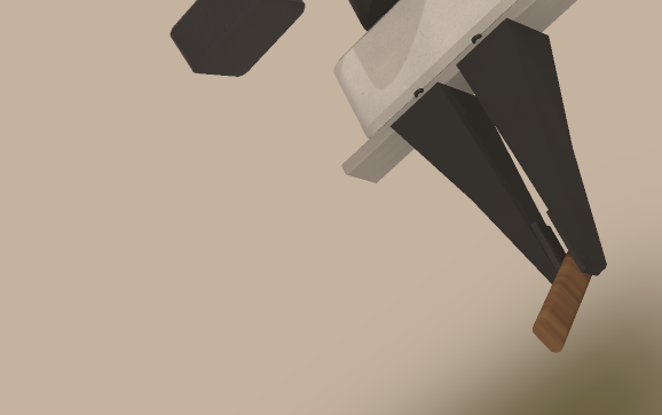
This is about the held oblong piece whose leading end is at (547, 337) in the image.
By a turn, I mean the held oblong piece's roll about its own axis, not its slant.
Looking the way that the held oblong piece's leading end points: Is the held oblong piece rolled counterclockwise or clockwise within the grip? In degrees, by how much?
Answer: Counterclockwise, 0.1°
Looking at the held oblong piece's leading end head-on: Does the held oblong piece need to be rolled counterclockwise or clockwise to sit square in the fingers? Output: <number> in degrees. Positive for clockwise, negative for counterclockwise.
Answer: -0.1
